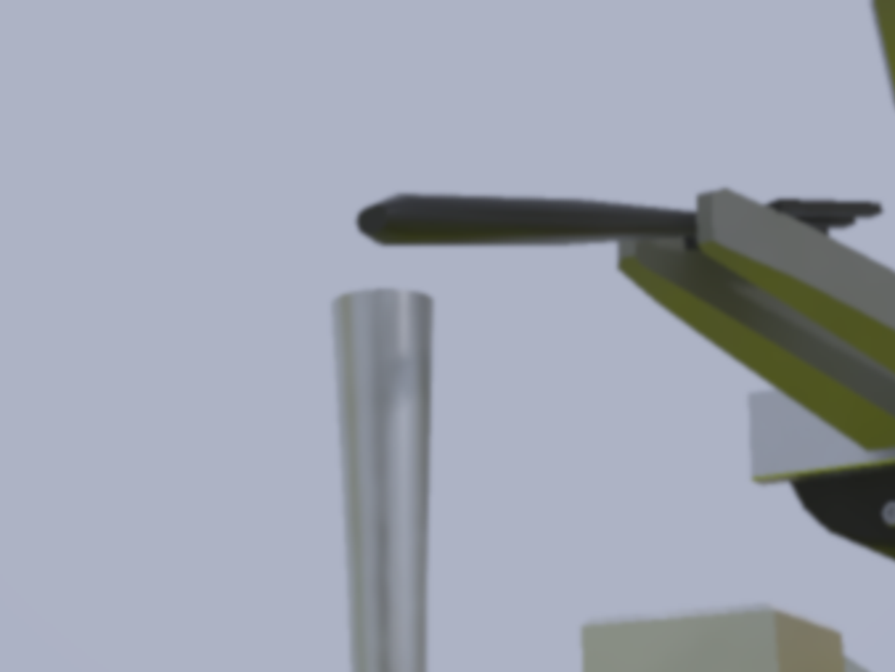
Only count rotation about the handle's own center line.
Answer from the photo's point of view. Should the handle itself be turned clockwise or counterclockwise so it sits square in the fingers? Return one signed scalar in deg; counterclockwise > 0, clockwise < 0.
-10
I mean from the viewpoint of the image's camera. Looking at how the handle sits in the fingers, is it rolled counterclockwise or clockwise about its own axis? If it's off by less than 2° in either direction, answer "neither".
Counterclockwise
